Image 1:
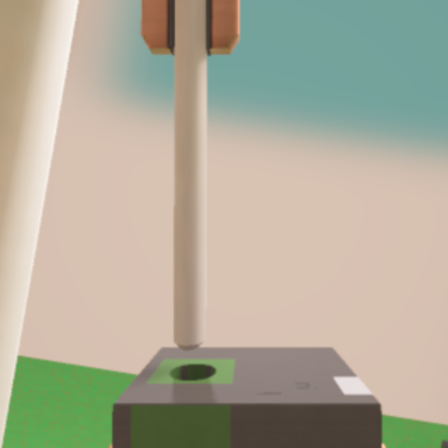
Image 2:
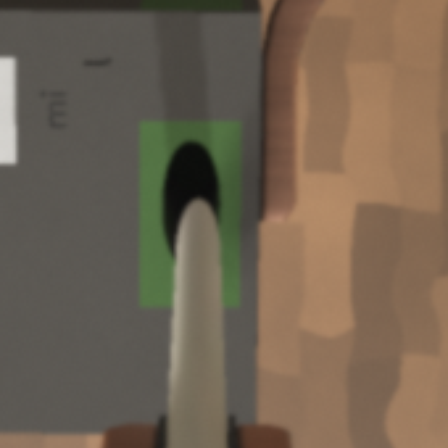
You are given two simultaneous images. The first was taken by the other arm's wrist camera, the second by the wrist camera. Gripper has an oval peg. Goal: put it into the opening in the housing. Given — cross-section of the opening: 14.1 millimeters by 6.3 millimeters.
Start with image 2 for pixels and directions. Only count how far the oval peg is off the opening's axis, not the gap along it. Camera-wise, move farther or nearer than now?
Nearer
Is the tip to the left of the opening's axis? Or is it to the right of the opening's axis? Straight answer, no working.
Right
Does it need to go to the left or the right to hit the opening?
left
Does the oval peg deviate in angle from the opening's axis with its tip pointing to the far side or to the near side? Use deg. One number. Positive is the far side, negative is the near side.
1
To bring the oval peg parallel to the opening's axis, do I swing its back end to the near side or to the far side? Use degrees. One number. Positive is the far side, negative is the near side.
1
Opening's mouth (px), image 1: (193,371)
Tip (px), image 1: (189,345)
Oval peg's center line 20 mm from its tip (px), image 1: (190,203)
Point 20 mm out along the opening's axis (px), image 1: (194,223)
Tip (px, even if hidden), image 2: (198,254)
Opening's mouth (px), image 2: (191,205)
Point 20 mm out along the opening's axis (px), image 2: (189,276)
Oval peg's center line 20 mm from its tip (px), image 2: (197,331)
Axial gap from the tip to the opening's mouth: 3.0 mm
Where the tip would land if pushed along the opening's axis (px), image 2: (198,244)
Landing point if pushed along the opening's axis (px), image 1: (189,366)
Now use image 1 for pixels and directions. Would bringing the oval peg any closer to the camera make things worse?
No
